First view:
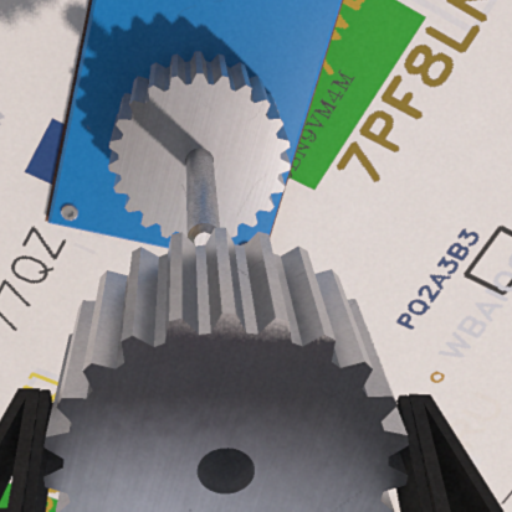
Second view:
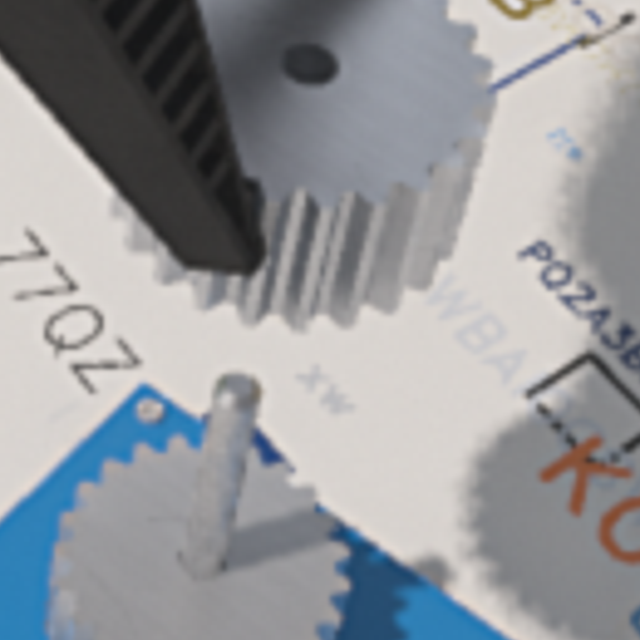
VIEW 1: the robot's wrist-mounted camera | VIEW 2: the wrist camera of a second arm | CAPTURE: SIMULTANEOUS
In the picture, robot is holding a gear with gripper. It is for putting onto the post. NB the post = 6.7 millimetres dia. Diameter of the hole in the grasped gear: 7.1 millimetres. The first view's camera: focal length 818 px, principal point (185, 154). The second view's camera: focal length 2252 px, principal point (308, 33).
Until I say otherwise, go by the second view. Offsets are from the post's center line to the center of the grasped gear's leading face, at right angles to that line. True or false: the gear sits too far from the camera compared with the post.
False
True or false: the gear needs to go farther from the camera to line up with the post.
True
